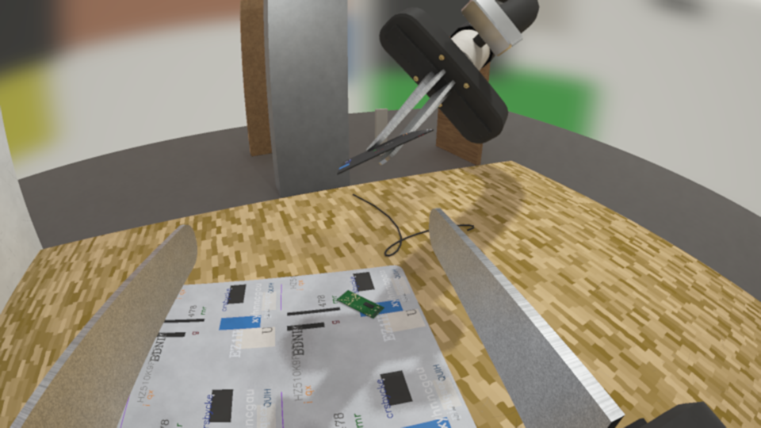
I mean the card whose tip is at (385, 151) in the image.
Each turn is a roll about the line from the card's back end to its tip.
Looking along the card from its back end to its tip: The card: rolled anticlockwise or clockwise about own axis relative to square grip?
Anticlockwise

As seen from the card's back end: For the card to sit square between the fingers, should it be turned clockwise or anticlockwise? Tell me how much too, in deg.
18.8° clockwise

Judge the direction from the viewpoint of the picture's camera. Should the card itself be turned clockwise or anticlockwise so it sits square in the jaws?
Anticlockwise
